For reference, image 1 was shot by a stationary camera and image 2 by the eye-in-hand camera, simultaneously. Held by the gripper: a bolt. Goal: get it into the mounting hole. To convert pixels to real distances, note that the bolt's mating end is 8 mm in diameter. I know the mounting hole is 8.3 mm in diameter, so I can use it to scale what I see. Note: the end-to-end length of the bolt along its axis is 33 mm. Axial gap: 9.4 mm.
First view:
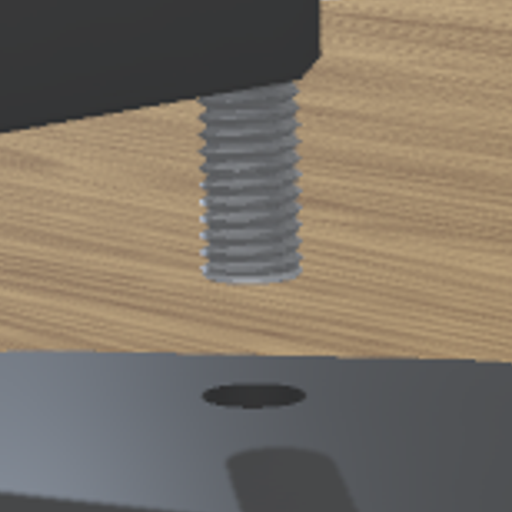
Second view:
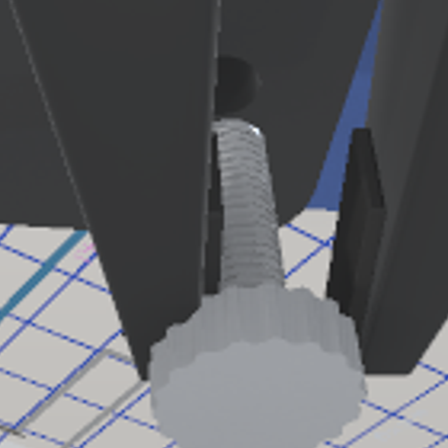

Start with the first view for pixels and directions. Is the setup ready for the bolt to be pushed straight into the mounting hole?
Yes. It's lined up and straight, so slide it straight in.
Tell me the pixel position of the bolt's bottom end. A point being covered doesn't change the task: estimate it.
(252, 275)
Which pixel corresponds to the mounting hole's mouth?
(254, 395)
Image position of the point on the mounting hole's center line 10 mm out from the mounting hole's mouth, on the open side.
(253, 268)
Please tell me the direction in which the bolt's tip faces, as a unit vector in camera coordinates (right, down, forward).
[0.02, 0.97, 0.26]
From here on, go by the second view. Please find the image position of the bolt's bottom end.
(227, 146)
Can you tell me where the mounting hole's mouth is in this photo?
(222, 86)
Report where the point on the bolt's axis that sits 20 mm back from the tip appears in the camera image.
(245, 291)
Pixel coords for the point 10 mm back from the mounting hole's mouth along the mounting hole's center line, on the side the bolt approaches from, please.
(227, 150)
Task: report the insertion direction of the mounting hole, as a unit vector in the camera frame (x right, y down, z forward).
[-0.01, -0.81, 0.58]
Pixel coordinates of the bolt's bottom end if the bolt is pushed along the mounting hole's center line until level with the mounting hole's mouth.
(221, 85)
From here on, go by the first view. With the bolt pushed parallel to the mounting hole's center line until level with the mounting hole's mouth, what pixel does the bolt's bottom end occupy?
(252, 395)
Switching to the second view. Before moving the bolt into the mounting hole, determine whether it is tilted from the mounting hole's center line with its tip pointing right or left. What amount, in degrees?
1° left
